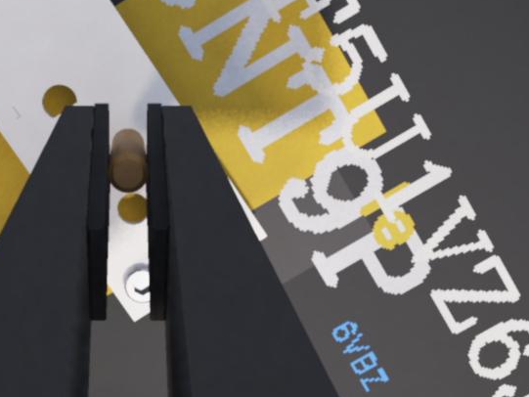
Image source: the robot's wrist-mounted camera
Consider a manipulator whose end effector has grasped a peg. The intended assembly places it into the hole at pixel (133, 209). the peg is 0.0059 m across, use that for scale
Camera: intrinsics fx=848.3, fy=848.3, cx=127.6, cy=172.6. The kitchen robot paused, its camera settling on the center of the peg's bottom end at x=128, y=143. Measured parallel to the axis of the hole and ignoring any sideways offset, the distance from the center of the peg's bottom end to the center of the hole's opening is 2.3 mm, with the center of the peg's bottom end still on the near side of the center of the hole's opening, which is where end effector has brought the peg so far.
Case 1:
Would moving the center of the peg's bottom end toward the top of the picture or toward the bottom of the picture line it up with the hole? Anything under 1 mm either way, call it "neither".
Down
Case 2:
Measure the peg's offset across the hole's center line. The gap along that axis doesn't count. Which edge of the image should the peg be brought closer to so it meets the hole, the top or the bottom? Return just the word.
bottom
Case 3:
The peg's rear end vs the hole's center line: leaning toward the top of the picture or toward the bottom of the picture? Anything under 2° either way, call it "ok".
ok
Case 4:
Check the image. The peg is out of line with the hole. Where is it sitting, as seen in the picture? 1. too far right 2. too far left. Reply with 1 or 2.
2
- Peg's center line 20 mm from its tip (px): x=128, y=159
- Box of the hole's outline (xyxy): [117, 193, 149, 224]
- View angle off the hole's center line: 12°
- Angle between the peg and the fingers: 25°
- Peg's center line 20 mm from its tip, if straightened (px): x=127, y=161
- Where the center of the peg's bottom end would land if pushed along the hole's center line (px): x=128, y=142
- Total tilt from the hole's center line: 1°
